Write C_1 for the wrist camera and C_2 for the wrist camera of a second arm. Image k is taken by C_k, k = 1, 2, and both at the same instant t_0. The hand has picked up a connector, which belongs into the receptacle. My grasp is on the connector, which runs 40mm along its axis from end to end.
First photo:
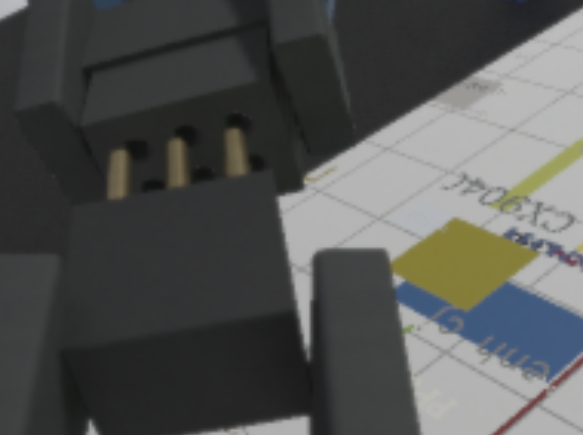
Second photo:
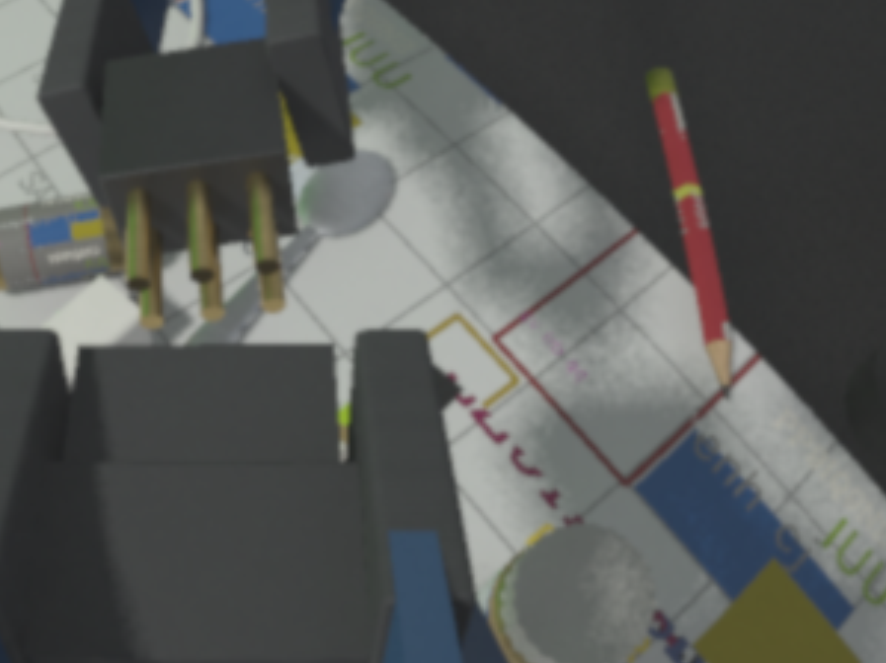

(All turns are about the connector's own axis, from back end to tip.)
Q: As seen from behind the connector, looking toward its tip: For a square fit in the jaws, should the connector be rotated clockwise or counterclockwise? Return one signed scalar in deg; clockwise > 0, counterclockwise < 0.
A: 8
